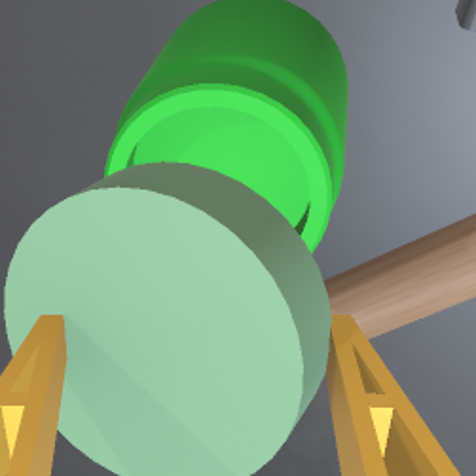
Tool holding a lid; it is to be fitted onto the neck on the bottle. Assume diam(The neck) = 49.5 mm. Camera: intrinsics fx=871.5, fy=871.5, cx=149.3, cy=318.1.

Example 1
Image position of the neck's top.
(214, 197)
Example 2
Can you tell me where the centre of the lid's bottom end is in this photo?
(182, 311)
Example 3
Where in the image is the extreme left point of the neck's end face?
(110, 163)
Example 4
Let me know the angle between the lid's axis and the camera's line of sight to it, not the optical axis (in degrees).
35 degrees
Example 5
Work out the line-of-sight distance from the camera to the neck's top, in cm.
19.0 cm
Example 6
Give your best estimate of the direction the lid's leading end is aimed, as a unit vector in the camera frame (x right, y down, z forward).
[0.45, -0.40, 0.80]
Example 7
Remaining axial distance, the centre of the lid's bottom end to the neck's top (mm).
38.2 mm
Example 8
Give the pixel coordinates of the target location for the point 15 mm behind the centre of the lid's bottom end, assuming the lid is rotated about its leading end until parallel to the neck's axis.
(166, 359)
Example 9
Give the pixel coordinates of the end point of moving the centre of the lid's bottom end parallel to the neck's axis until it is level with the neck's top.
(213, 217)
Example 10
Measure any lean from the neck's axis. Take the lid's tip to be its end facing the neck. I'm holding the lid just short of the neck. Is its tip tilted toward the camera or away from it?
Away from the camera.
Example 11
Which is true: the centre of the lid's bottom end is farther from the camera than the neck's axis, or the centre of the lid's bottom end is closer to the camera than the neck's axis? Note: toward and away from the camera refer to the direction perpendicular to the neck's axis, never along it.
Farther
